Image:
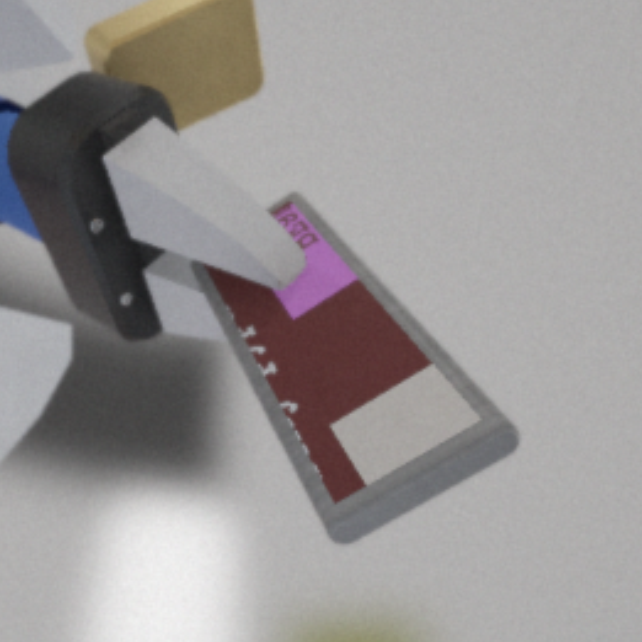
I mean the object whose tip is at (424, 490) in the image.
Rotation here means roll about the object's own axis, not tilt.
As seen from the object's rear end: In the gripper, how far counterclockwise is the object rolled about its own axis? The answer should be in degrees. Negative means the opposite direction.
-16
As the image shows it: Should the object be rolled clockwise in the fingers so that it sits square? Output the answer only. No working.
Yes
